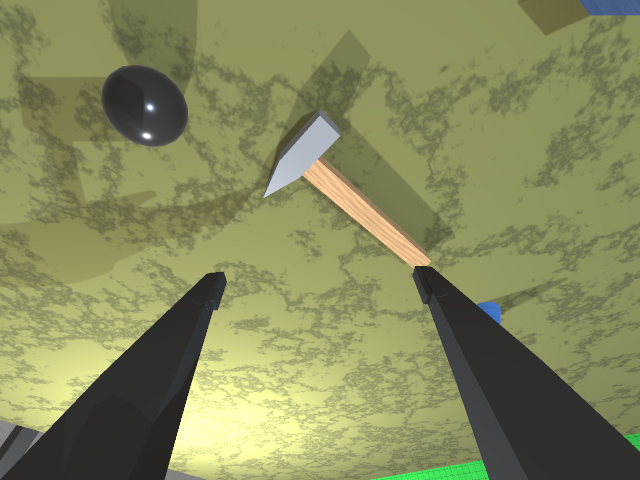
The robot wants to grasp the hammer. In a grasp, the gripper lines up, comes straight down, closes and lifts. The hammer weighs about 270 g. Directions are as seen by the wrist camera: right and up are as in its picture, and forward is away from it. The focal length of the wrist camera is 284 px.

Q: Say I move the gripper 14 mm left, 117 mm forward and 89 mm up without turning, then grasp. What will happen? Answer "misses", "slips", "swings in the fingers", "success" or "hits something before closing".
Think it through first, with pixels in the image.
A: Open fingertips: (256, 148) and (349, 146)
Their height above the table: 10 mm
Way in: clear.
The fingers overlap it by 11 mm from their tips.
Width at the pads: 34 mm
Once gripped, the pads press on it about 20° from head-on.
Weight: about 270 g
Center of mass: (311, 161), 13 mm horizontally from the middle of where it's gripped
The pads can hold that.
Answer: success
